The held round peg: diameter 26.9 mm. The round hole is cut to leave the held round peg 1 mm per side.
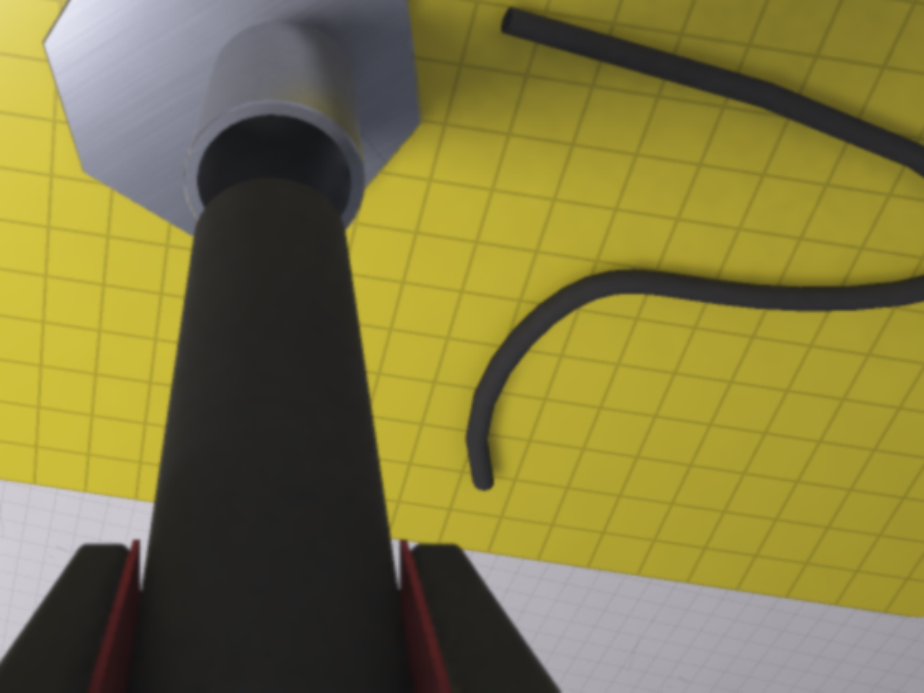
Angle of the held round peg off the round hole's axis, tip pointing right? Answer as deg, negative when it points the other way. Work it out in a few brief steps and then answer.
Tip at (270, 244)
50 mm back along its center line: (270, 495)
If it were straight, that would be at (250, 491)
The difference has a component of 20.2 px right
At about 8.48 px/mm, that's 20.2 / 8.48 = 2.4 mm
Its tail end leans asin(2.4 / 50) = 3° that way, so its tip points left
Answer: -3

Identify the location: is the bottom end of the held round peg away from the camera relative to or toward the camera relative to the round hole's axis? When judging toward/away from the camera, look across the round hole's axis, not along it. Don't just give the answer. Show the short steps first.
Tip at (270, 244), round hole at (273, 184)
Gap along the axis ≈ 12.3 mm
Pushed straight in, it lands at (273, 206)
Its miss has a component of 22.4 px away from the camera
Scale that way ≈ 4.62 px/mm
Offset = 22.4 / 4.62 = 4.8 mm
Answer: away

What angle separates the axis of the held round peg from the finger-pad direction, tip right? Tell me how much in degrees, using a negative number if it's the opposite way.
0

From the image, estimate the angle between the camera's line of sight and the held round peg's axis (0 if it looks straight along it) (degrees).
35°
